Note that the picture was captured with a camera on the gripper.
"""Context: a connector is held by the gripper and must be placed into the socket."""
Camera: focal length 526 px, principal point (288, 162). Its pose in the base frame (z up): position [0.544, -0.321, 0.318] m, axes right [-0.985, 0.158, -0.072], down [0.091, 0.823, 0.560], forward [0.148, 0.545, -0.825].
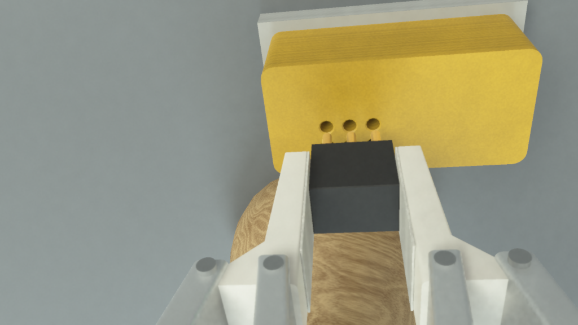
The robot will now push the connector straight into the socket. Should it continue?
Yes. It's lined up and straight, so slide it straight in.
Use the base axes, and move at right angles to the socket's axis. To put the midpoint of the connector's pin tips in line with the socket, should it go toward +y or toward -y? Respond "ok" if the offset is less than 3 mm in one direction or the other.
ok
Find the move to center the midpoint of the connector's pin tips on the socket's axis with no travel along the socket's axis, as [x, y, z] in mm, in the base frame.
[0.3, 0.2, 0.0]
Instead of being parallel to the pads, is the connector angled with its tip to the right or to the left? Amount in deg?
0°
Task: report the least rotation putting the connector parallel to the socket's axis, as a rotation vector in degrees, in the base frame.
[0, 0, 0]
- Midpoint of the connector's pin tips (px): (351, 145)
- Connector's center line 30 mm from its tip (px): (354, 200)
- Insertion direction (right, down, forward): [0.07, -0.56, 0.83]
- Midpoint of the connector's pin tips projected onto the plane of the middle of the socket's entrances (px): (351, 135)
